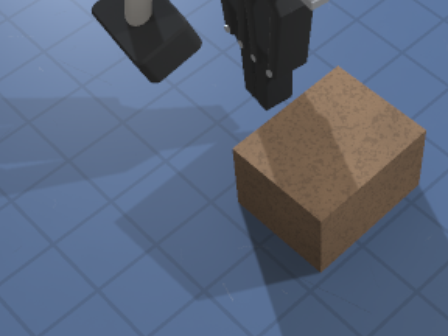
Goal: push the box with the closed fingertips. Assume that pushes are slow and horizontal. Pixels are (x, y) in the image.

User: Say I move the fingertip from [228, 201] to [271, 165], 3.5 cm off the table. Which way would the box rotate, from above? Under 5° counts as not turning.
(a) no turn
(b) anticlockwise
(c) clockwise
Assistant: c
